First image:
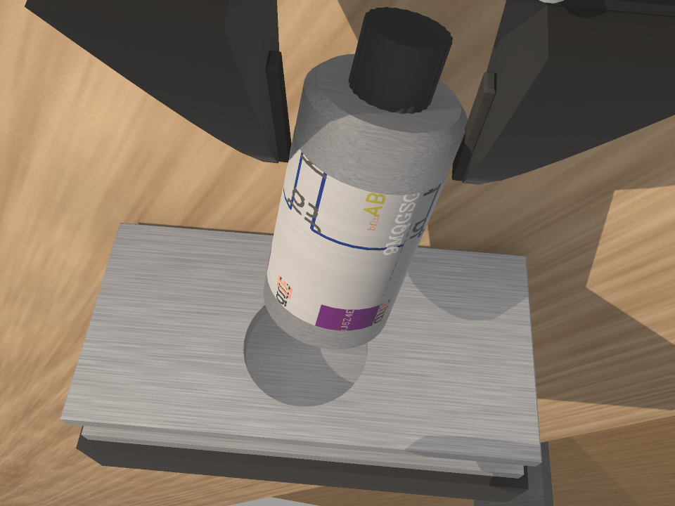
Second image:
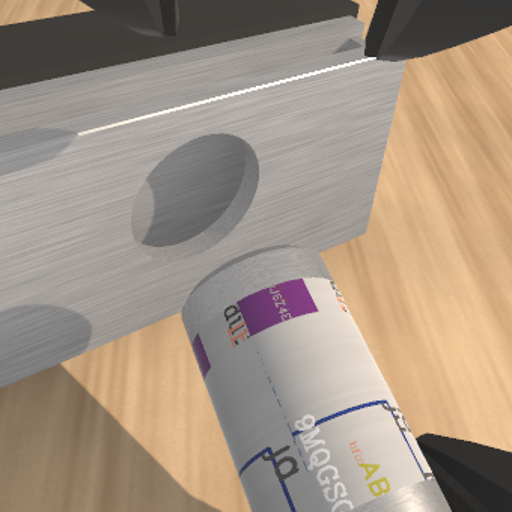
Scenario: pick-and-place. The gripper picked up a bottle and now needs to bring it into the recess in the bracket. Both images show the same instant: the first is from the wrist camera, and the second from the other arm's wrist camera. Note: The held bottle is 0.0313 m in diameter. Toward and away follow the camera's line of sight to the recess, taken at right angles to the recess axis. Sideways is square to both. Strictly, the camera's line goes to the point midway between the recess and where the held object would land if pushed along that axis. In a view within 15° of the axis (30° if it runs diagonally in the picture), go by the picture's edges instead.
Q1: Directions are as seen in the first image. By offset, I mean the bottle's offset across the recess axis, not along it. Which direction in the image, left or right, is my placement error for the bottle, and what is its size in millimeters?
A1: Right, 5.5 mm
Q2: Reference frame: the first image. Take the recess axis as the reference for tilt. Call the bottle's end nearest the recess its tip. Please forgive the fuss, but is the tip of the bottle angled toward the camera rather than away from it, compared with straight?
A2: Yes
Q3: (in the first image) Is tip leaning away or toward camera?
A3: toward
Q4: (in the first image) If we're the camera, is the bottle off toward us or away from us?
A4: toward us
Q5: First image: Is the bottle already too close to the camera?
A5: Yes
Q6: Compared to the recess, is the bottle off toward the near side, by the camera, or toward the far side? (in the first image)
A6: Toward the near side, 0.8 mm.
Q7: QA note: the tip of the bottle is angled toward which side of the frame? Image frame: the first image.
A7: Left
